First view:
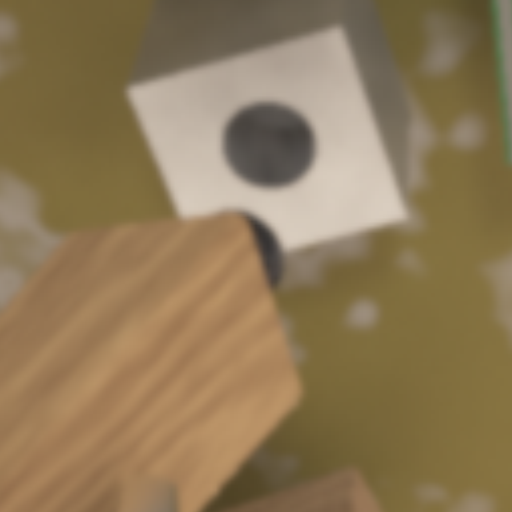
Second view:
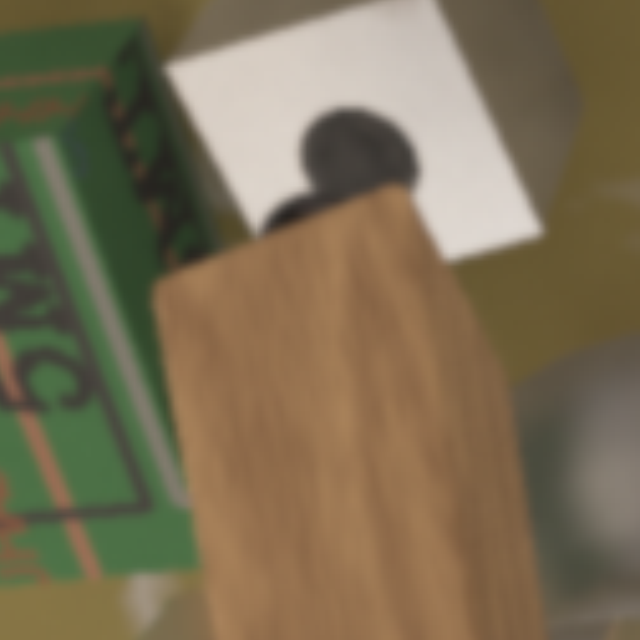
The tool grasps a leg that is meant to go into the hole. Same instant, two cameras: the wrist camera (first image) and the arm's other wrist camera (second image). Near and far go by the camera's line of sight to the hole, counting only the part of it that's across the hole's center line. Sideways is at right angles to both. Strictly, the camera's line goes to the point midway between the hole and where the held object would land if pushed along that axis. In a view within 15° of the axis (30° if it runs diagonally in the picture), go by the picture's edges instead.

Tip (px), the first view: (242, 251)
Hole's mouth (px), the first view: (269, 145)
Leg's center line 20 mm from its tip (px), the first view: (160, 344)
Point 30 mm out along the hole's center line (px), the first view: (245, 290)
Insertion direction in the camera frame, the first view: [0.03, -0.61, 0.79]
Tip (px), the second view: (320, 242)
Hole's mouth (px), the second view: (359, 163)
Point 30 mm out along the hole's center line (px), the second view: (272, 338)
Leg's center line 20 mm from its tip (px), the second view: (343, 378)
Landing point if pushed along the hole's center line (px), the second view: (372, 138)
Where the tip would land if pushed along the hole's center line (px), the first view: (257, 164)
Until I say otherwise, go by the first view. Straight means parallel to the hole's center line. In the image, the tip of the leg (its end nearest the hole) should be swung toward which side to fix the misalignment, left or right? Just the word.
left
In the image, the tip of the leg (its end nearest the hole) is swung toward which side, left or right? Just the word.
right
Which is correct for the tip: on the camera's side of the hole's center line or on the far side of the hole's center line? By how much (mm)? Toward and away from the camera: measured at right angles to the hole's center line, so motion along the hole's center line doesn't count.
2.5 mm to the far side
